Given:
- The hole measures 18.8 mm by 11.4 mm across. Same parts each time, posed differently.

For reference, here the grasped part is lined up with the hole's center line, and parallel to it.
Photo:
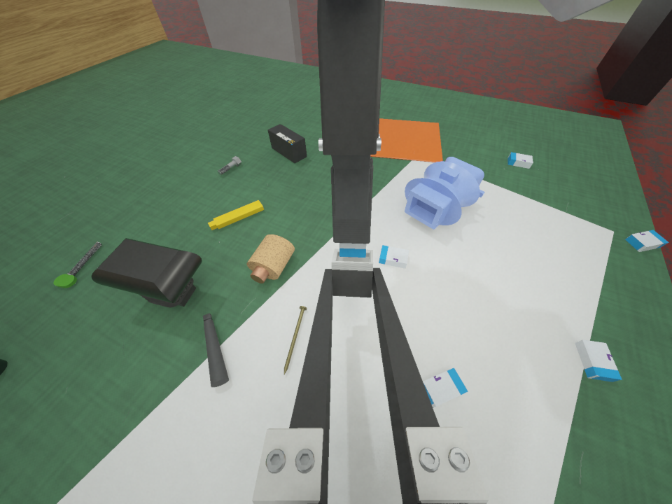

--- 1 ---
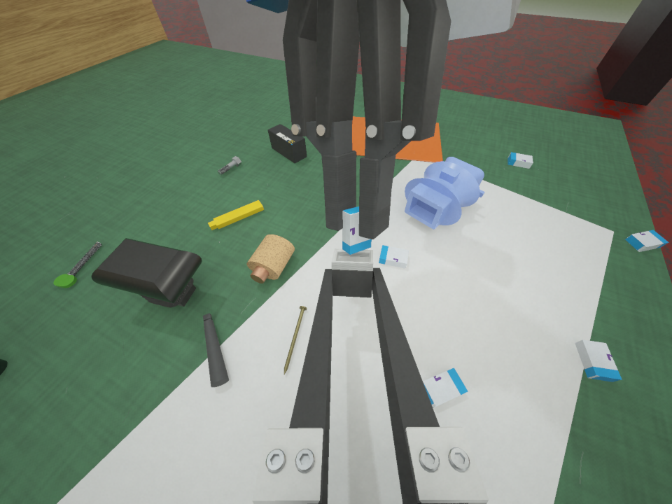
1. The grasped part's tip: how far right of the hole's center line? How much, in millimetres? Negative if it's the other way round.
2.2

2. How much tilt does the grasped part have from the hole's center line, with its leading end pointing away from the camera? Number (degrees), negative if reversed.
0

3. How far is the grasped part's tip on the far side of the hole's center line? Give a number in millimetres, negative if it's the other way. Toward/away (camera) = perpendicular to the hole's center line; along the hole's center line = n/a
-0.1

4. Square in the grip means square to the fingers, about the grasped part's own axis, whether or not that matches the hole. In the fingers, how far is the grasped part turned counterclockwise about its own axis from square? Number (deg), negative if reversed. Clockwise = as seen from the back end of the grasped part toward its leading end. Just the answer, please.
-23

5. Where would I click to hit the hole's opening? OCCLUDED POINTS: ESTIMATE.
(352, 255)

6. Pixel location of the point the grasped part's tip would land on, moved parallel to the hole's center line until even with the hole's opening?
(356, 255)

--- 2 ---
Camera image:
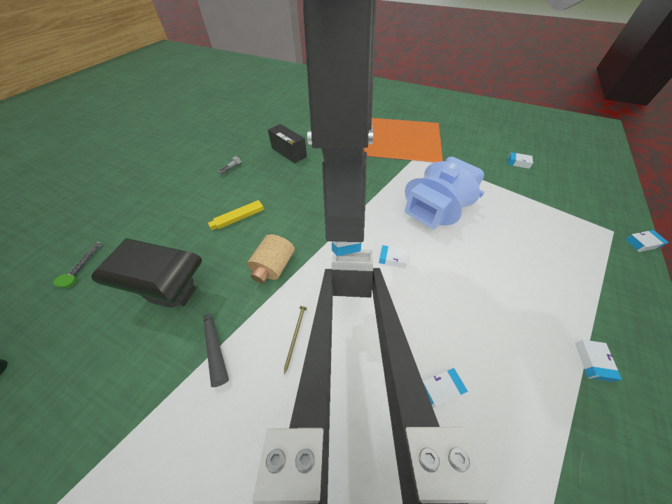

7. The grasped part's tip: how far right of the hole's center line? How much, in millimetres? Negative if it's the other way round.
-3.9

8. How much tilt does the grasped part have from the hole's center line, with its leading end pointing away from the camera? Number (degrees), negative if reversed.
-1

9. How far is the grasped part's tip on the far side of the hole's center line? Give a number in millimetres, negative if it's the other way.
-1.8

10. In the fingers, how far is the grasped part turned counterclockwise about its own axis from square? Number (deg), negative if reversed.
31

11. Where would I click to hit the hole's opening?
(352, 255)

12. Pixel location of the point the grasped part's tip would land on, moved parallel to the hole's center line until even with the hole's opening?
(346, 257)

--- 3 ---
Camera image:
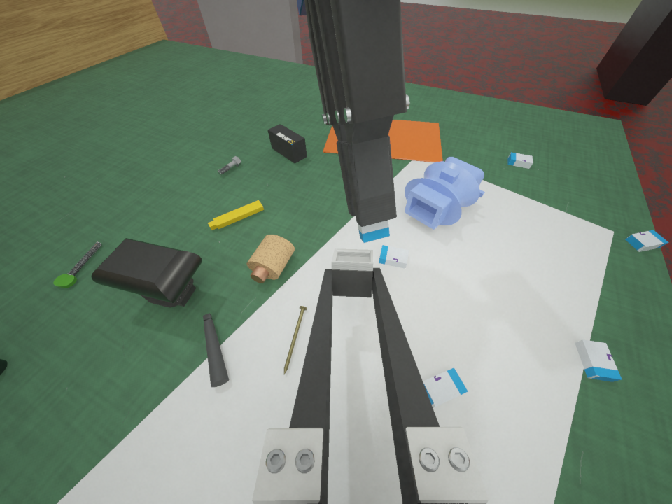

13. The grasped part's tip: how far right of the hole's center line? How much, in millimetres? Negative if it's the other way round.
11.8

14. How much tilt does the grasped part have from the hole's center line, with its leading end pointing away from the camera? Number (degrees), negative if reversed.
0

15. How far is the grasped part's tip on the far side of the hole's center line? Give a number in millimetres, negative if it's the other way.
-0.1

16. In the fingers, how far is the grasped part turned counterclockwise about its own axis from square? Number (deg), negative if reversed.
0

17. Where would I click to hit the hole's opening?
(352, 255)

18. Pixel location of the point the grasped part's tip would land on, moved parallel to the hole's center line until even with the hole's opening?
(373, 256)

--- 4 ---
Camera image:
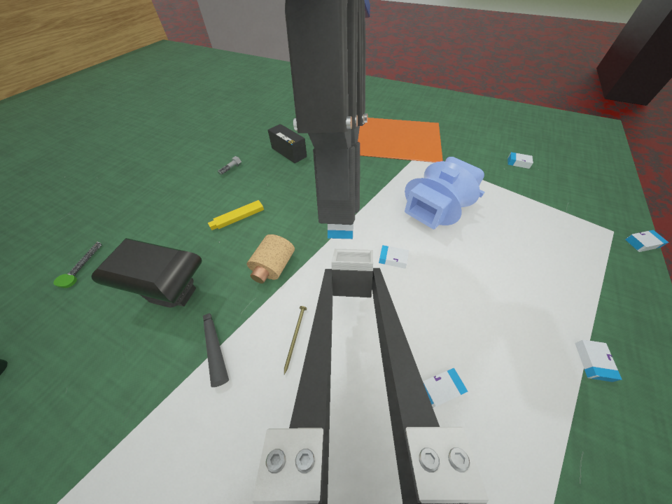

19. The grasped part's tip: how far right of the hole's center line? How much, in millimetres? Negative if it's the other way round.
-7.1

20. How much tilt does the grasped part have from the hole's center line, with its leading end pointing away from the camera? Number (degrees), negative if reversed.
1

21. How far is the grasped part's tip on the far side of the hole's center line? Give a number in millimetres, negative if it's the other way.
10.3

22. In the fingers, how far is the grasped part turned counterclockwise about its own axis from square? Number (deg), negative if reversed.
8

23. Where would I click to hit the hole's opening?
(352, 255)

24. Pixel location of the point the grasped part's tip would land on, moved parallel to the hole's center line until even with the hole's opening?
(340, 247)

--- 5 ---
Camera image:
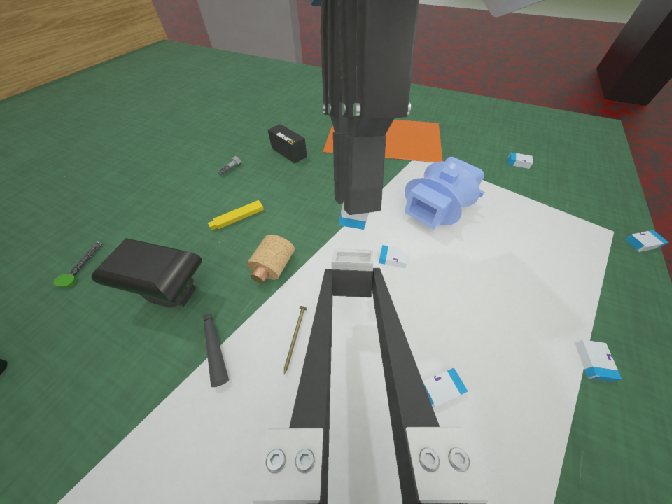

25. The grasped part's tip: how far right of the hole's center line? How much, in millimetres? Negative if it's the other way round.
-1.1

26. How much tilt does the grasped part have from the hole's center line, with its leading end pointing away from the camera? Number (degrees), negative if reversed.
2

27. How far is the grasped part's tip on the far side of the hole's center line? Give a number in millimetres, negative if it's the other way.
14.5

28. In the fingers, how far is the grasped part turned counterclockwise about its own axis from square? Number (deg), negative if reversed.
-13

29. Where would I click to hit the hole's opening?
(352, 255)

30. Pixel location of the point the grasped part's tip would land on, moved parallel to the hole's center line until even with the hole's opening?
(351, 244)

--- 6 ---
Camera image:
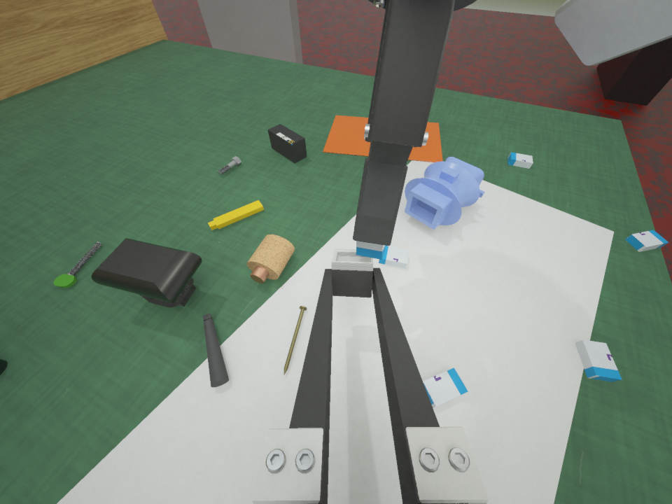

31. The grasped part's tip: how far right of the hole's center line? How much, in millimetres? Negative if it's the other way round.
9.9

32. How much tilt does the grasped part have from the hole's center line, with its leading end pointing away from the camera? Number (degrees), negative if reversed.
5

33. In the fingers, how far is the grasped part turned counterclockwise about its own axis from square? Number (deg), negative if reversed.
-15

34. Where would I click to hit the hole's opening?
(352, 255)

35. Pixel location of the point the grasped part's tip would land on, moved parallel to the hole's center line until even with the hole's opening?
(370, 256)
